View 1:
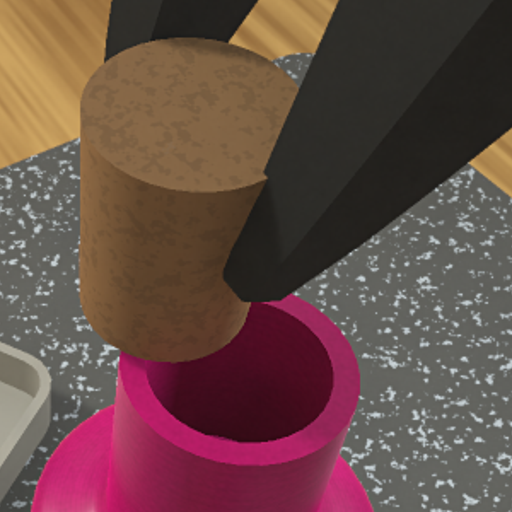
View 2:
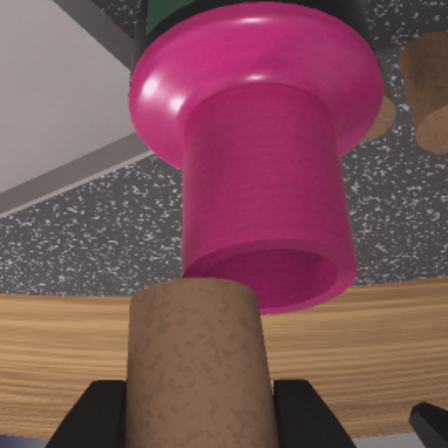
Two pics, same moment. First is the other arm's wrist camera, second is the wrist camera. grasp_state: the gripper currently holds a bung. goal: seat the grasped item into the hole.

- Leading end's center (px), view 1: [163, 294]
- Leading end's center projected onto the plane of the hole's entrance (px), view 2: [193, 291]
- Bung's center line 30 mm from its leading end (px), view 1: [189, 133]
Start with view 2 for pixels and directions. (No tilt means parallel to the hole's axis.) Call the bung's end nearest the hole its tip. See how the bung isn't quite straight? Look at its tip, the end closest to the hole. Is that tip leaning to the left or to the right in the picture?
Left
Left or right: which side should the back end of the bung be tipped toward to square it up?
Left
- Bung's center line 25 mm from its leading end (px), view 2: [200, 435]
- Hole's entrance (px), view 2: [270, 281]
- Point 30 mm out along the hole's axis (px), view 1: [274, 204]
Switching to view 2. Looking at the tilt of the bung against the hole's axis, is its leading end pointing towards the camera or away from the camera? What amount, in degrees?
Towards, 1 degree
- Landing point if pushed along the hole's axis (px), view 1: [161, 307]
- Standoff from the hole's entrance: 2.8 mm
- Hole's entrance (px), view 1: [238, 366]
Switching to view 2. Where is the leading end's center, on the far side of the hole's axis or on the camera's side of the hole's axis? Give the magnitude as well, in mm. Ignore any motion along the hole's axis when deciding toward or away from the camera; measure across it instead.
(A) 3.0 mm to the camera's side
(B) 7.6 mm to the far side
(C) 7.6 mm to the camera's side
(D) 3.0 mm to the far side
D
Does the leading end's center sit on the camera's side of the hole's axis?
No
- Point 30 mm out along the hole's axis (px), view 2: [279, 441]
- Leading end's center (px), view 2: [193, 304]
